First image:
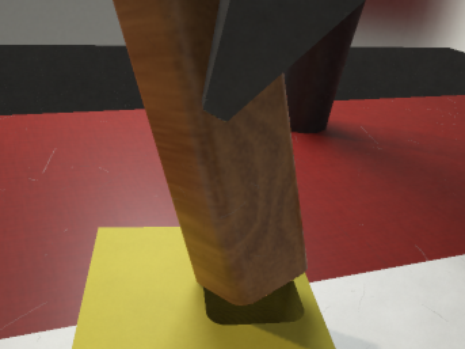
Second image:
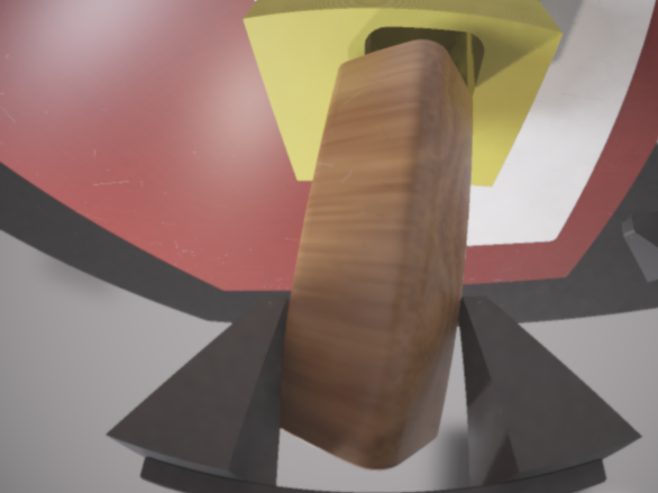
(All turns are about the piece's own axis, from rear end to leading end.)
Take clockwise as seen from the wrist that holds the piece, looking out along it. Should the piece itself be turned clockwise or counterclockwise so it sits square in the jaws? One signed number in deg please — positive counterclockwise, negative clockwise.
-31
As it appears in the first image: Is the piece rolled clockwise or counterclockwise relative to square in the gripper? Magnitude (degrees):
Counterclockwise, 31°
